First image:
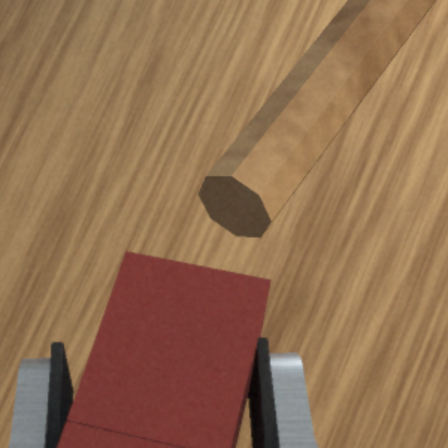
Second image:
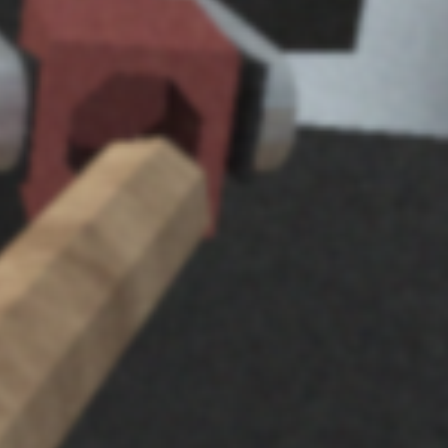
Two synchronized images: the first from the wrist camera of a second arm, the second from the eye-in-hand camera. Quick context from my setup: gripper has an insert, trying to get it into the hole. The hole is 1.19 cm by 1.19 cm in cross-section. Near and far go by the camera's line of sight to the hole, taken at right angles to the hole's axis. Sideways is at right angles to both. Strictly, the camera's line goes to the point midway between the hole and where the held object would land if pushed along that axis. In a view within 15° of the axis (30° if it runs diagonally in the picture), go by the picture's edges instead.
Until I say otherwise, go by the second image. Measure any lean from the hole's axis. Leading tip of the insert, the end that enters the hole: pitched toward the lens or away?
Away

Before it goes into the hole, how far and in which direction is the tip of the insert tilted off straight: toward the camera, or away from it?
10.7° away from the camera

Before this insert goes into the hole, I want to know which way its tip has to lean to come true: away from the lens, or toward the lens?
Toward the lens

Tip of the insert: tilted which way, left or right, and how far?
15.1° to the right

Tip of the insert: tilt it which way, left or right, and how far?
15.1° to the left

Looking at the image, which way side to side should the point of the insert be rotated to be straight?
Left

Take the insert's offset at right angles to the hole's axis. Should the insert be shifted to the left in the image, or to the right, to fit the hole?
It should be shifted to the right.
